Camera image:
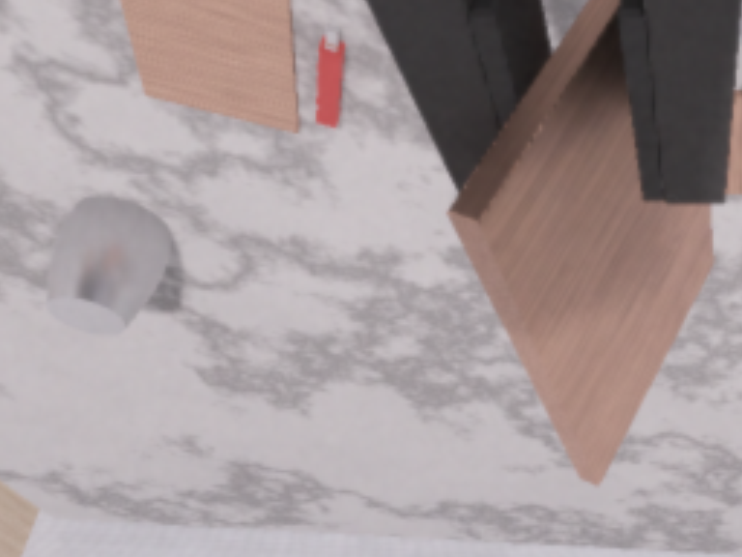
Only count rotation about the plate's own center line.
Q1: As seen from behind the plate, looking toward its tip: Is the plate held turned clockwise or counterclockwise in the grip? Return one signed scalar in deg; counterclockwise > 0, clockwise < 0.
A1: -23
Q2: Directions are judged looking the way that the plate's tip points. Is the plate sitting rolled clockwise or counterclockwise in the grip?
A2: Clockwise
